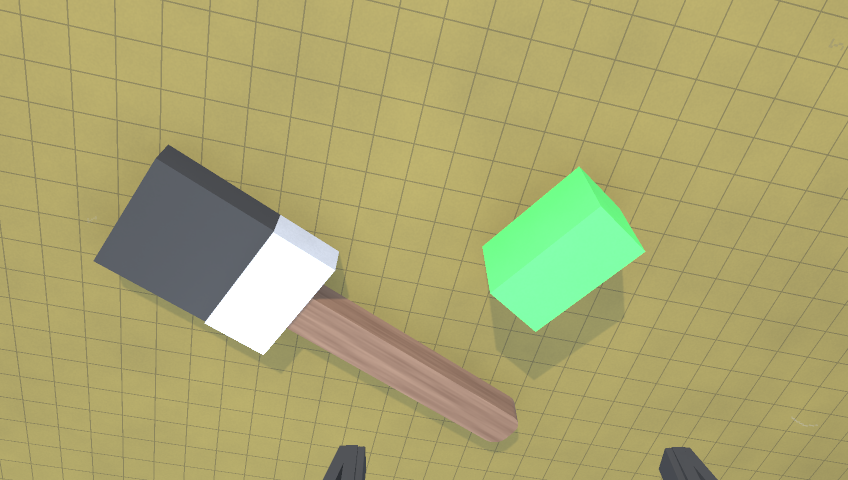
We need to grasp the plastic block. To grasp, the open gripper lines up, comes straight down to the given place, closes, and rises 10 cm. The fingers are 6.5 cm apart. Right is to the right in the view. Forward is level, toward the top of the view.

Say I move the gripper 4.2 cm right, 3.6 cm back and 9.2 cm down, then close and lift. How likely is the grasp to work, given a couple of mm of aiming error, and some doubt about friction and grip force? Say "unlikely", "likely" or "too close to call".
unlikely
